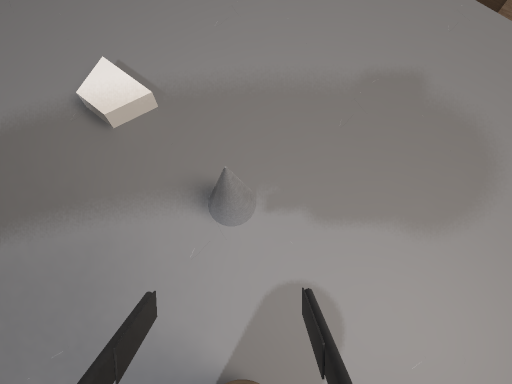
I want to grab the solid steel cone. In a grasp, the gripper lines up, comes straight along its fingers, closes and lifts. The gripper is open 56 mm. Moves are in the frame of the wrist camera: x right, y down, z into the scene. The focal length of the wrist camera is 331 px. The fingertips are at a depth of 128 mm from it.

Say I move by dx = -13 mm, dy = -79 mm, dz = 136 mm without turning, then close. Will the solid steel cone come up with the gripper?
No

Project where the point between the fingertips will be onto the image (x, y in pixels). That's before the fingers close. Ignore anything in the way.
(226, 146)

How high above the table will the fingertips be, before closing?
50 mm
